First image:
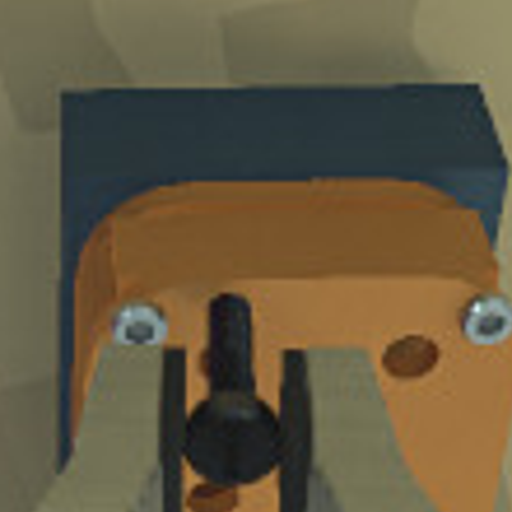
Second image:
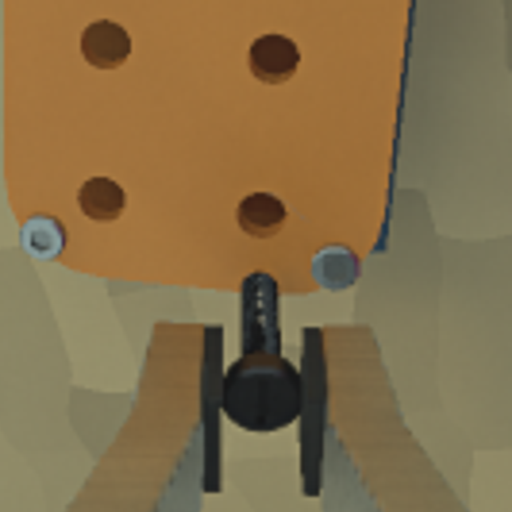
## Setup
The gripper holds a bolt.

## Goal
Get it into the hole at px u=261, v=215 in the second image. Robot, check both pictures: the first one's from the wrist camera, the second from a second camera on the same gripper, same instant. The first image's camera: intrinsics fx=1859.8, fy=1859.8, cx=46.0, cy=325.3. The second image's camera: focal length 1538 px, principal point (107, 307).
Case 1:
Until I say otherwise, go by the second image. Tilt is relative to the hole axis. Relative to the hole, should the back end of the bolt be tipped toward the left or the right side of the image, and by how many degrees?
Toward the left side, 8 degrees
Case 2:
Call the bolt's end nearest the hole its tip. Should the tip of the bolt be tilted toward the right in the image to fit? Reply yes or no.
yes
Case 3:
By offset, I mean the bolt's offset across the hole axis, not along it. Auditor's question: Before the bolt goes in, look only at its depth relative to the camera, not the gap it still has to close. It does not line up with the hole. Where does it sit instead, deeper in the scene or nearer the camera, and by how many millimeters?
Deeper in the scene, 8.9 mm
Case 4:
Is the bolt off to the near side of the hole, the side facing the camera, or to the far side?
far
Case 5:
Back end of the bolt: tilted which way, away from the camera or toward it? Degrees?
Away from the camera, 4°
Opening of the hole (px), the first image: (225, 361)
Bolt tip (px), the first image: (229, 310)
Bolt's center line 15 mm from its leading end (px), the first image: (231, 388)
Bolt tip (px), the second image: (259, 286)
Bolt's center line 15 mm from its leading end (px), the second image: (260, 350)
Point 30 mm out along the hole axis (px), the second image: (234, 320)
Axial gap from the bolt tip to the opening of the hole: 2.5 mm
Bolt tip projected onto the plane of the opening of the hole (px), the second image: (261, 278)
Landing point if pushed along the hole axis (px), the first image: (226, 297)
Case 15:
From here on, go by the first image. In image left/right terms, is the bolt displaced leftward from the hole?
No
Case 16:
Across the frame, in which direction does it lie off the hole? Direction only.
right
